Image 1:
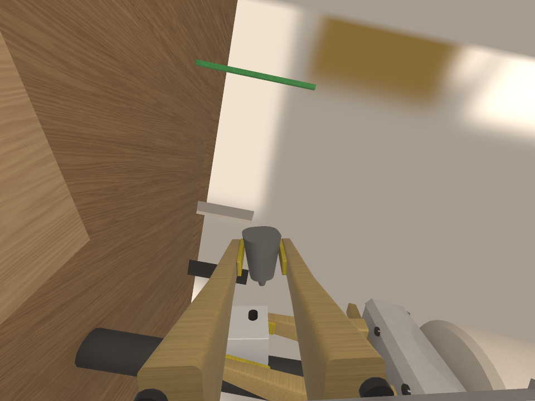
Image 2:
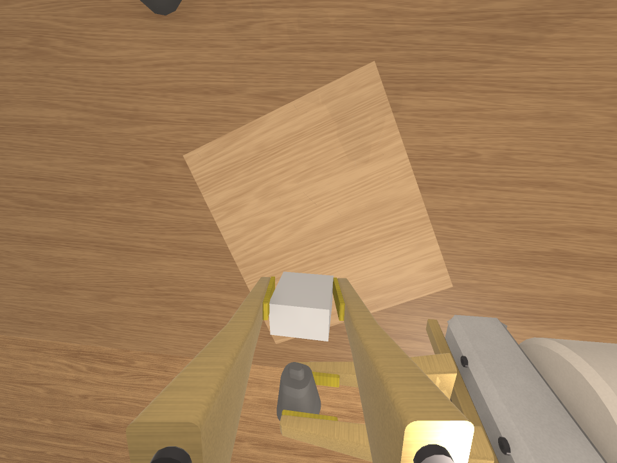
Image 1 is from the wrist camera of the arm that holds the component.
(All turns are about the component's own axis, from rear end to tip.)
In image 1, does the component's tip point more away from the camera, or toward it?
Away
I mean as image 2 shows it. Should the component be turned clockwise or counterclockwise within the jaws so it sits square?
Counterclockwise
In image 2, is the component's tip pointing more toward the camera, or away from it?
Toward
